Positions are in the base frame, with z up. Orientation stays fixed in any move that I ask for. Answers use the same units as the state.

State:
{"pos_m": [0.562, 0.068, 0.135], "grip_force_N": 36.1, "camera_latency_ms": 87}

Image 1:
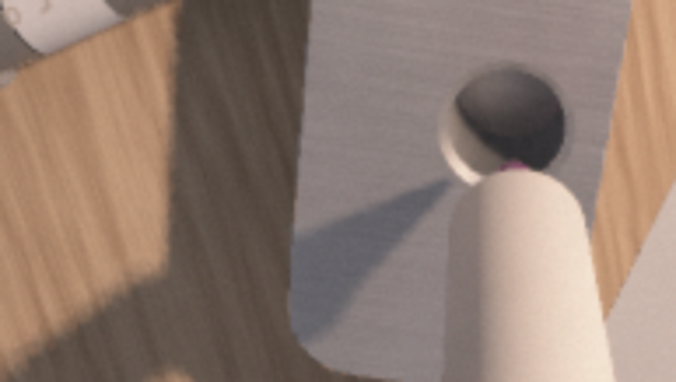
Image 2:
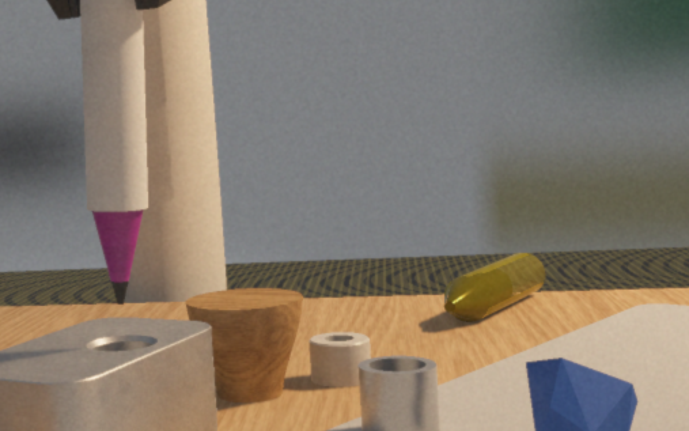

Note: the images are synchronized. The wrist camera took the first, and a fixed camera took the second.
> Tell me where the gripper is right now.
[0.562, 0.068, 0.135]

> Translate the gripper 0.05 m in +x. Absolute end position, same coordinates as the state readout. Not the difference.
[0.612, 0.068, 0.135]
